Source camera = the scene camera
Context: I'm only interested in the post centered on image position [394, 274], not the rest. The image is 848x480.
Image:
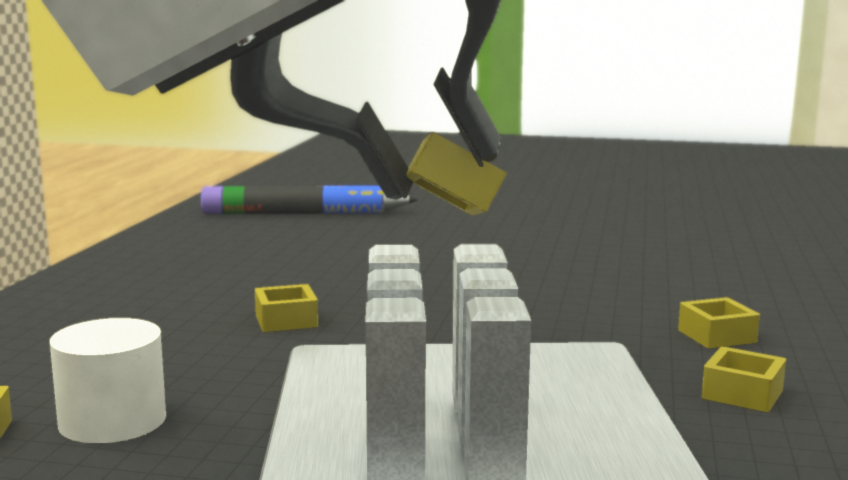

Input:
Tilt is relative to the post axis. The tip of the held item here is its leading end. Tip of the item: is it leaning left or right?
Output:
Left.

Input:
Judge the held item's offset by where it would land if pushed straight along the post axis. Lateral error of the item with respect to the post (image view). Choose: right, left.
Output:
Right

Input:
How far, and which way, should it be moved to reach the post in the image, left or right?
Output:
13 mm left

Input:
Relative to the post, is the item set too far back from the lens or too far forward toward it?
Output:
Too far forward toward the lens, 9 mm.

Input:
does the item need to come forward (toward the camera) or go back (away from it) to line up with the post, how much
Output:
back, 9 mm

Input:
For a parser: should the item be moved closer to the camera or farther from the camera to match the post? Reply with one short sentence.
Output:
It should be moved farther from the camera.

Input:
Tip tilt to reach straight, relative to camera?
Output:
19° away from the camera.

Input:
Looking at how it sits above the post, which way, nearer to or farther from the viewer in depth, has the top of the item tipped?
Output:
Away from the viewer
